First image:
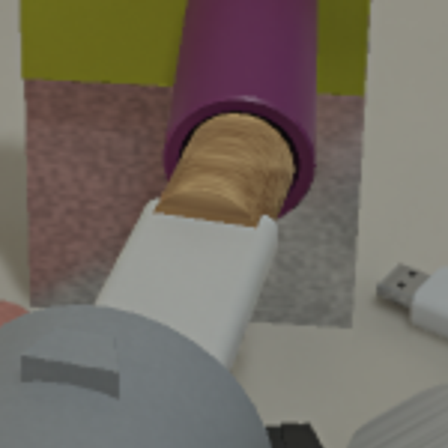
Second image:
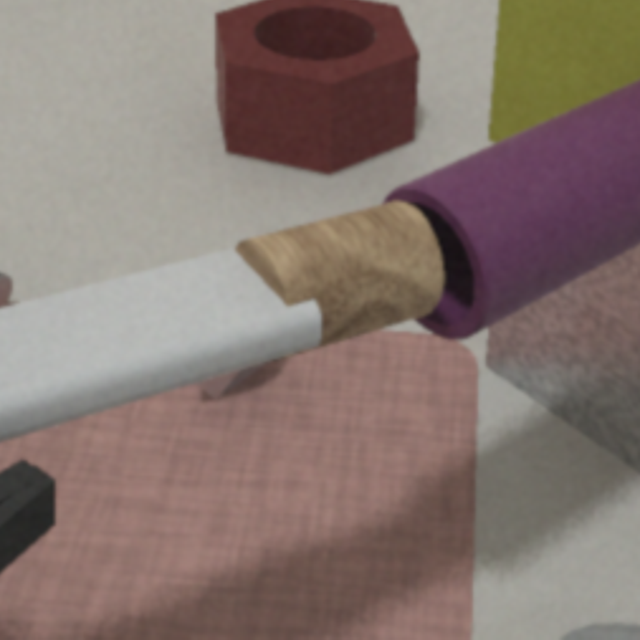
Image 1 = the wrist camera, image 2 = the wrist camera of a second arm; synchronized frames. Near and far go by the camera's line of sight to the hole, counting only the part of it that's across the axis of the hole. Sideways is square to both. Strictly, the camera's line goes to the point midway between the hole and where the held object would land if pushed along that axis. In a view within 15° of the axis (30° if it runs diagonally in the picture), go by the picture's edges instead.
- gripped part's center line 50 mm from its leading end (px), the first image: (126, 413)
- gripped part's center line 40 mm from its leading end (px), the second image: (63, 355)
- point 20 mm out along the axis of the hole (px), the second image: (287, 333)
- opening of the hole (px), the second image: (428, 264)
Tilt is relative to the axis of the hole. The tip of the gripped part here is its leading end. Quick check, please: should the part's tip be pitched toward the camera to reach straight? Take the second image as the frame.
No
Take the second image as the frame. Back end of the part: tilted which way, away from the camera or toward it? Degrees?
Away from the camera, 5°
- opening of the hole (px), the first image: (238, 163)
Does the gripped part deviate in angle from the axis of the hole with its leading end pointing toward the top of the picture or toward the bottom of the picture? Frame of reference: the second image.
down
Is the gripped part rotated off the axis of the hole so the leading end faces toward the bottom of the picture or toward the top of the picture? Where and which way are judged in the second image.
down
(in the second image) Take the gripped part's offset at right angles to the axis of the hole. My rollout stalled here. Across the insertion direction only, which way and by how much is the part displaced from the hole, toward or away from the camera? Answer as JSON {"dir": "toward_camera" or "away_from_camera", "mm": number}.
{"dir": "toward_camera", "mm": 2}
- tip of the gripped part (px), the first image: (241, 160)
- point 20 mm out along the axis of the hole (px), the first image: (230, 260)
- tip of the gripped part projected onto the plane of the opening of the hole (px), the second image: (431, 247)
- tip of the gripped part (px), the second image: (412, 257)
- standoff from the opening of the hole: 3 mm
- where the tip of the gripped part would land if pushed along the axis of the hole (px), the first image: (242, 147)
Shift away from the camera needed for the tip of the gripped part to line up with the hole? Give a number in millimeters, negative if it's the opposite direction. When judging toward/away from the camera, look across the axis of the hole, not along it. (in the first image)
2
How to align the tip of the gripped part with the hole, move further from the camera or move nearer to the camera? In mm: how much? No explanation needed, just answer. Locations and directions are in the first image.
further, 2 mm
